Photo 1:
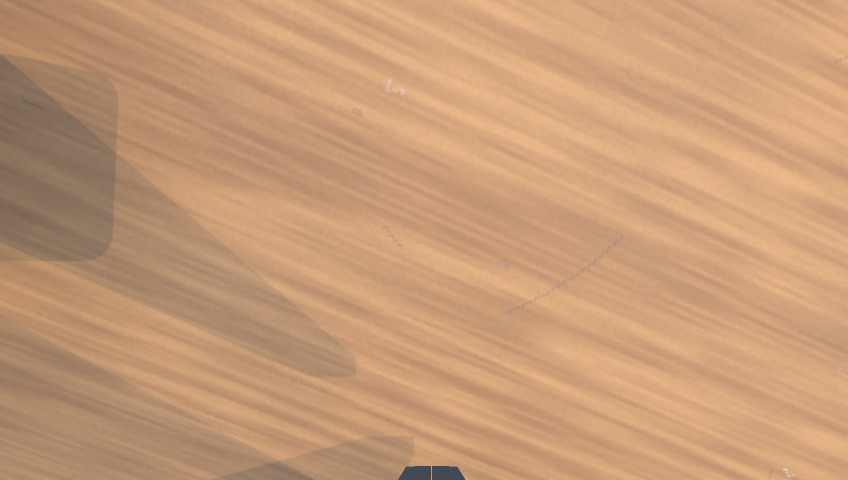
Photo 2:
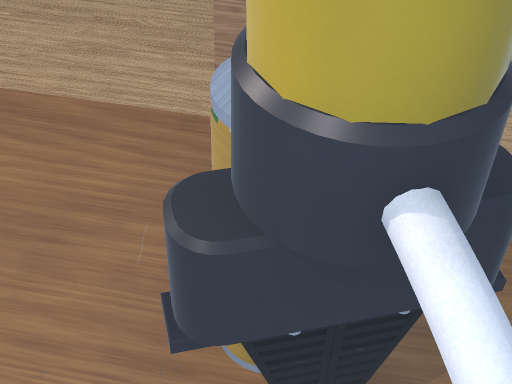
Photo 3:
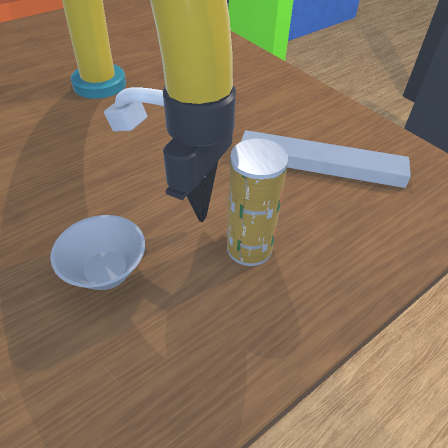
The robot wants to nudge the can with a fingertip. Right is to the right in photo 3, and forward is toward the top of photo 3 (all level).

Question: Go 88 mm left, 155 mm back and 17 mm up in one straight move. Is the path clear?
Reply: Yes.
